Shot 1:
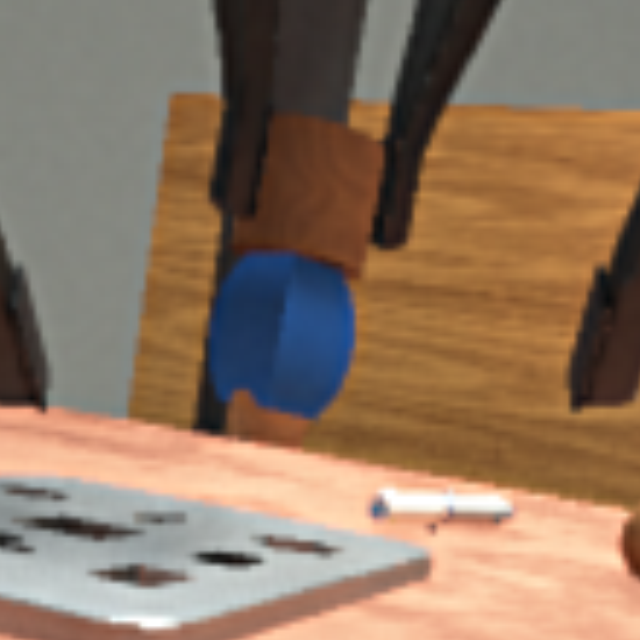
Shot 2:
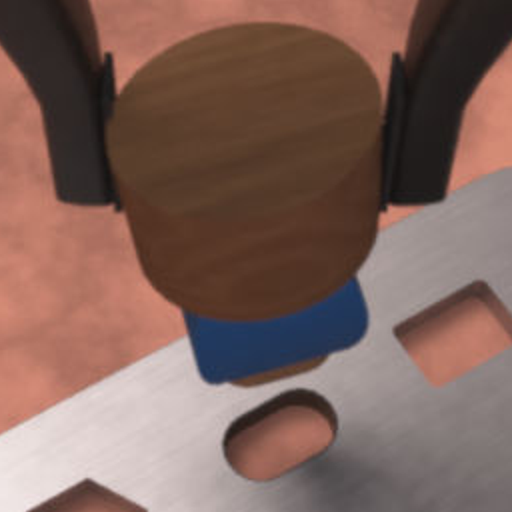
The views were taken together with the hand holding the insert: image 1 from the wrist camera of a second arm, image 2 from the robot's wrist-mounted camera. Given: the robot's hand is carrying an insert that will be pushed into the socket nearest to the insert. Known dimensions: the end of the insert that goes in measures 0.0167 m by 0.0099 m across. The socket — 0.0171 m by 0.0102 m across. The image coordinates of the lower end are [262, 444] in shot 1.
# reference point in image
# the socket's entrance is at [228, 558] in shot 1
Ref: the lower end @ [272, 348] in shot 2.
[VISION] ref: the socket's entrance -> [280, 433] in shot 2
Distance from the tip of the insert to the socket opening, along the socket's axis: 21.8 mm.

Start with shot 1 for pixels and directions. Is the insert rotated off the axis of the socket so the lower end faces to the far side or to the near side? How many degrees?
near side, 5°
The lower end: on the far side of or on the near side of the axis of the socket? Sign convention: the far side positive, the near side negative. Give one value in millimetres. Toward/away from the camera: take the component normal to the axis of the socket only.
-1.2
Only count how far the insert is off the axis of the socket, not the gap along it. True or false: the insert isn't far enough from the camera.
True
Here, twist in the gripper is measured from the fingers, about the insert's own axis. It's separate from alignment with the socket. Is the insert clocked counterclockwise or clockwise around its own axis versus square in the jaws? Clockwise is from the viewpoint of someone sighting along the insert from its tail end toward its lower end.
counterclockwise
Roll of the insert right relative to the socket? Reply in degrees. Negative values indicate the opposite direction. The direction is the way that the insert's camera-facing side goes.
-17
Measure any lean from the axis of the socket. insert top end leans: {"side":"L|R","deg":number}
{"side":"R","deg":3}
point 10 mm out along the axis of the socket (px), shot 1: [235, 504]
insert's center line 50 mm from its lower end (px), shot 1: [312, 176]
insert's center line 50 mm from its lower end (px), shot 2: [248, 155]
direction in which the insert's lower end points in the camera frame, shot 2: [0.07, 0.48, 0.87]
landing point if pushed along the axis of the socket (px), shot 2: [265, 415]
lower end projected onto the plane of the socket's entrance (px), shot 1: [246, 562]
